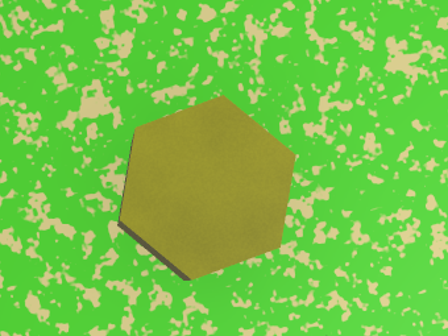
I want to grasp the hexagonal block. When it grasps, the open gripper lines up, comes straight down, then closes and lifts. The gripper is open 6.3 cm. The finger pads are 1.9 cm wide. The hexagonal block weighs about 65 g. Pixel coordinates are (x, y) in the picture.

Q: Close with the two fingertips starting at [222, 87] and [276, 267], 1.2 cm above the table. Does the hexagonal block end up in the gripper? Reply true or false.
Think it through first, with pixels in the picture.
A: Way in: clear.
The fingers overlap it by 1.9 cm from their tips.
Width at the pads: 5.1 cm
Once gripped, the pads press on it head-on.
Weight: about 65 g
Center of mass: [202, 191], 1.7 cm horizontally from the middle of where it's gripped
The pads can hold that.
Answer: true
